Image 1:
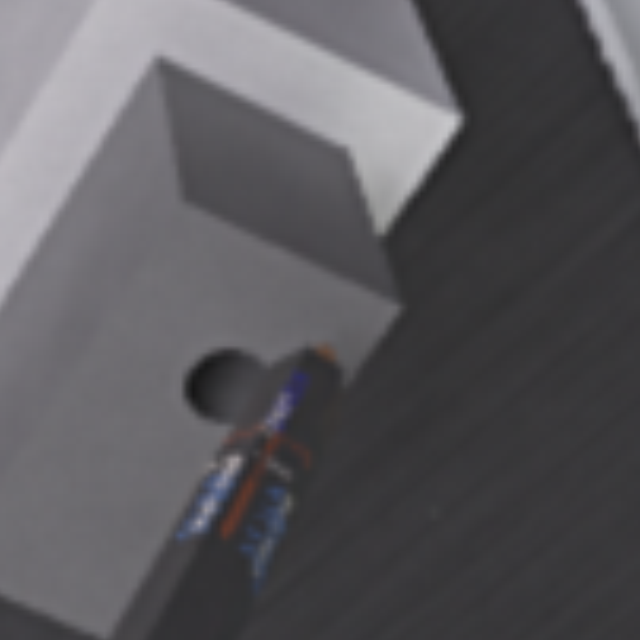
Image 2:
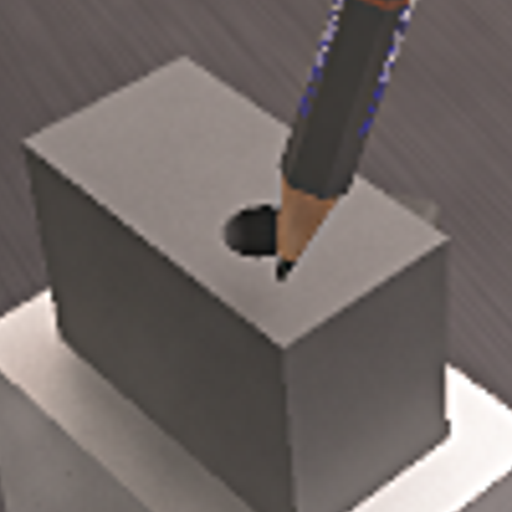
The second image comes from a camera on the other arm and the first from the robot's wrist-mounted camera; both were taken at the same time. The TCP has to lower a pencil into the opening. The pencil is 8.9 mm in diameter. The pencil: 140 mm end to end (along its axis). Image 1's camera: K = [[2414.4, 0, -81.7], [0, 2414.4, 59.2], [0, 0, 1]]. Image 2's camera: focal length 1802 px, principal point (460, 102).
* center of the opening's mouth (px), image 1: (228, 386)
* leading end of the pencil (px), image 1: (328, 347)
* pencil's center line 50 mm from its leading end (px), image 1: (242, 510)
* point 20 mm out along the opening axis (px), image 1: (248, 492)
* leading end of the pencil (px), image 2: (280, 278)
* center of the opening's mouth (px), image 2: (261, 231)
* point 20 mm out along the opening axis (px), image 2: (250, 107)
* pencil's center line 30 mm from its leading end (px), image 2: (352, 62)
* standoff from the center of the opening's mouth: 2.9 mm
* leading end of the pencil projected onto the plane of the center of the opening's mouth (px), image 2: (282, 295)
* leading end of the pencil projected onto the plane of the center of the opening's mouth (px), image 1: (324, 333)

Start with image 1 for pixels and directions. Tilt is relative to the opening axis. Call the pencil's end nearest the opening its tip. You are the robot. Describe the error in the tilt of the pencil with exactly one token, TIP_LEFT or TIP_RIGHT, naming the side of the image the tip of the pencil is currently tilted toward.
TIP_RIGHT

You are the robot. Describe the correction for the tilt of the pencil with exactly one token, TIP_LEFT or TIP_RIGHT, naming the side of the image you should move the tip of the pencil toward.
TIP_LEFT

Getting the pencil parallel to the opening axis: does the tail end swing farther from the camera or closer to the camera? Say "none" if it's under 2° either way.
farther

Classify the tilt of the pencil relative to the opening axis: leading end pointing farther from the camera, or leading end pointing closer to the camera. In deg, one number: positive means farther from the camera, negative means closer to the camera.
18

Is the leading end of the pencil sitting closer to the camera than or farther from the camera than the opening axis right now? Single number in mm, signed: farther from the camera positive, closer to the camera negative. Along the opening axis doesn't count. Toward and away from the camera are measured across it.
-4.3

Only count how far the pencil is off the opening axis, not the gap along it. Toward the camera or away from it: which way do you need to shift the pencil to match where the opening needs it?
Away

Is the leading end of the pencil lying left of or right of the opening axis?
right

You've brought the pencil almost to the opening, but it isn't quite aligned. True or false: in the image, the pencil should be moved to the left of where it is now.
True

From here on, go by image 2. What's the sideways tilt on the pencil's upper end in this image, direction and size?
Right, 20°

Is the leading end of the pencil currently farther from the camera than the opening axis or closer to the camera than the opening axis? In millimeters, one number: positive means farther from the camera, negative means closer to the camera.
-12.2

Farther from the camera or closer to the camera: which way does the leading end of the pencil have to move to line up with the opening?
farther
